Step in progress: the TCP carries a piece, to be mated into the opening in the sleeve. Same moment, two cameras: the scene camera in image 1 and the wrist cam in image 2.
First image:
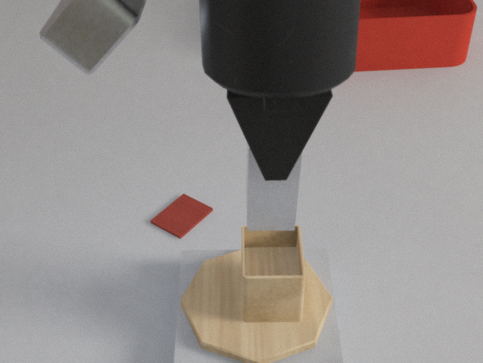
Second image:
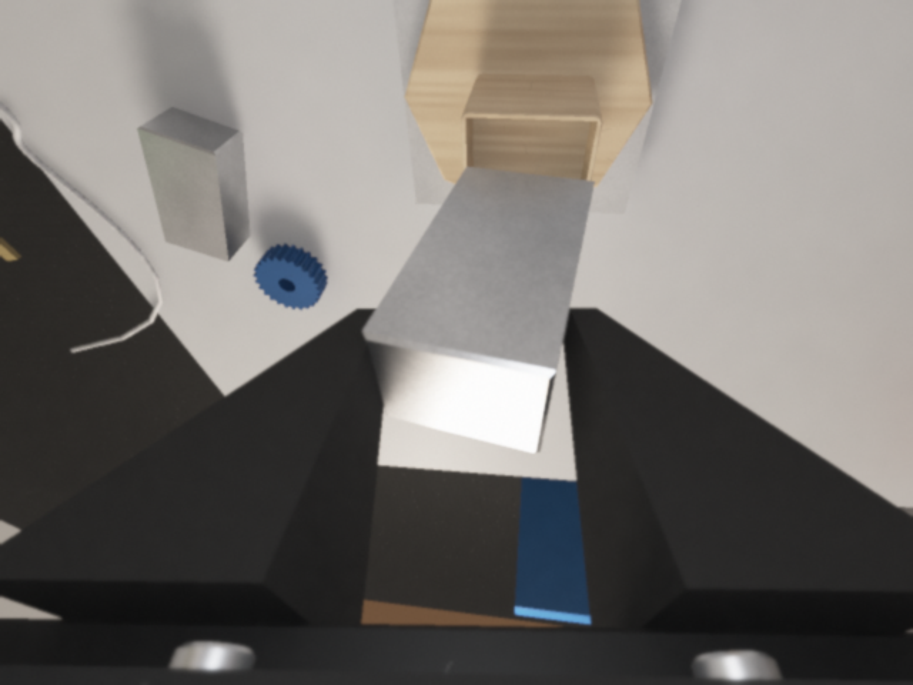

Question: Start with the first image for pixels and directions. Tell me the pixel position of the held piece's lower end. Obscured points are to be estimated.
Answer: [269, 207]
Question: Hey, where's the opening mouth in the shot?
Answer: [272, 250]
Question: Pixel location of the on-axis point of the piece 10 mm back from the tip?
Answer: [270, 193]
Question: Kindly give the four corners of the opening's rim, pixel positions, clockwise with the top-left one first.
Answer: [243, 226], [297, 226], [302, 275], [244, 276]
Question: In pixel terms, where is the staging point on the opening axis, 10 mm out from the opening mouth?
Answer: [272, 235]
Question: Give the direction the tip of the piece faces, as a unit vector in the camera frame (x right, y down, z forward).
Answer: [-0.01, 0.66, 0.75]
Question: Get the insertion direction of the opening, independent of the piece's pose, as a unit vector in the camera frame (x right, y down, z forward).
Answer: [0.01, 0.77, 0.64]
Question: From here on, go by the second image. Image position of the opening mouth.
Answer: [526, 170]
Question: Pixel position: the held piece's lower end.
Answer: [525, 216]
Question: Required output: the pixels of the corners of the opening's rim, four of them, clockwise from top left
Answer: [465, 117], [597, 121], [580, 217], [467, 211]
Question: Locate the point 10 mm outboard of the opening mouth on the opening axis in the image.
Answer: [524, 187]
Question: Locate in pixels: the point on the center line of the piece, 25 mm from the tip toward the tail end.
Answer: [500, 281]
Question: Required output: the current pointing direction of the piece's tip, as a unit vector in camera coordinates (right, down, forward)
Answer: [0.28, -0.71, 0.65]
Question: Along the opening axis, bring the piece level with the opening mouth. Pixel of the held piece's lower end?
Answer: [529, 164]
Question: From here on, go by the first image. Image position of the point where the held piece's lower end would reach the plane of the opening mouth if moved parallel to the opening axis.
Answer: [268, 249]
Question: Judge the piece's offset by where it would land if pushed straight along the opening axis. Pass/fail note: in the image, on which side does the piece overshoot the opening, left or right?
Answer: Left
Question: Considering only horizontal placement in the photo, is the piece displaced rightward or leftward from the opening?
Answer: It's displaced leftward.
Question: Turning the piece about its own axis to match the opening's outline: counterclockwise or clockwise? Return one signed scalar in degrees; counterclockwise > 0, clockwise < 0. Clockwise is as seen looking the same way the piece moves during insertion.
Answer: 0
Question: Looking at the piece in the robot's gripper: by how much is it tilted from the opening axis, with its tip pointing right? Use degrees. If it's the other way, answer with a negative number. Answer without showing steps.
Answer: -1
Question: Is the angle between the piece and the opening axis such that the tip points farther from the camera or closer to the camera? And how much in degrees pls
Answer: 9° farther
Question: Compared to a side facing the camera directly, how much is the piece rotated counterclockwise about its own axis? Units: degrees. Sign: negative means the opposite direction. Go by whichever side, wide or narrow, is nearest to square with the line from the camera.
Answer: 5
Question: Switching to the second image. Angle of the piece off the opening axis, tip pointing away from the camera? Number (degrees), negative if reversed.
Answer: -1
